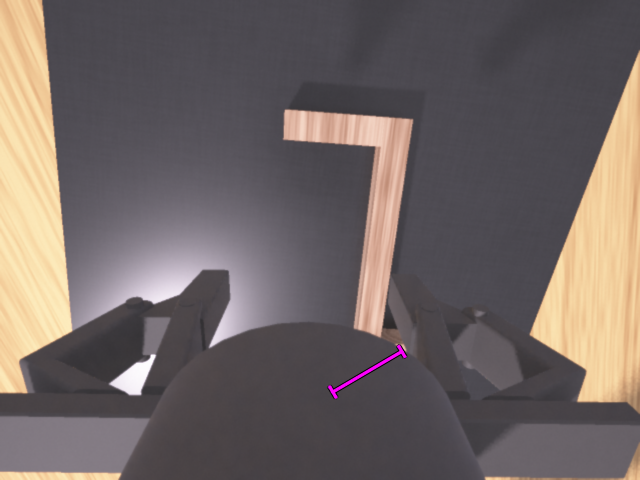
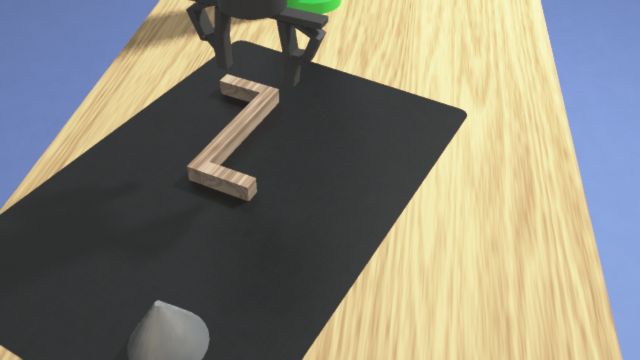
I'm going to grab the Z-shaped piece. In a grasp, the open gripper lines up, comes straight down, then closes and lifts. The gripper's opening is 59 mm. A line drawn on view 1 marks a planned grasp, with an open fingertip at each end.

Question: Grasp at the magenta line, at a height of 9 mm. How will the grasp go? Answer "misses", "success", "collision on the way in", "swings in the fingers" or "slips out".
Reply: collision on the way in

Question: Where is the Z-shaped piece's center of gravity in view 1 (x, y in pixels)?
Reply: (377, 248)
